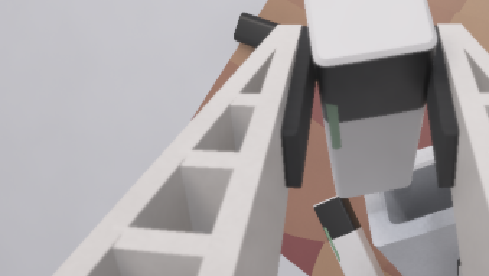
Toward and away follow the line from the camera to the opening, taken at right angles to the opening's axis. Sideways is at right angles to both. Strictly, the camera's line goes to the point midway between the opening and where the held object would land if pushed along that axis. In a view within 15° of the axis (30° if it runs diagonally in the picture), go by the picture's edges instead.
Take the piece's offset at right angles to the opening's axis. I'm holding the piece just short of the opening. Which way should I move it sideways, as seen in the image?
Right.
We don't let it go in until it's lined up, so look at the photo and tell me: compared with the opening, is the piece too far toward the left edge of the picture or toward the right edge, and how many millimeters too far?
Toward the left edge, 5.8 mm
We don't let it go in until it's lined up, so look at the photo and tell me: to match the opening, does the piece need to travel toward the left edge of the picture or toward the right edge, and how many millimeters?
Toward the right edge, 5.8 mm
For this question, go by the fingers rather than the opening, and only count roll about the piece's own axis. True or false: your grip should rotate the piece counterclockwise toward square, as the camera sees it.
False
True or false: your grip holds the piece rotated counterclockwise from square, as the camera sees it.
True
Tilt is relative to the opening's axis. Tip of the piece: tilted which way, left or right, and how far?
11.1° to the left
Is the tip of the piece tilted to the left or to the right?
The tip is tilted to the left.
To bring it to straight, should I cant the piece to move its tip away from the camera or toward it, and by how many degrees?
Tip toward the camera, 19.1°
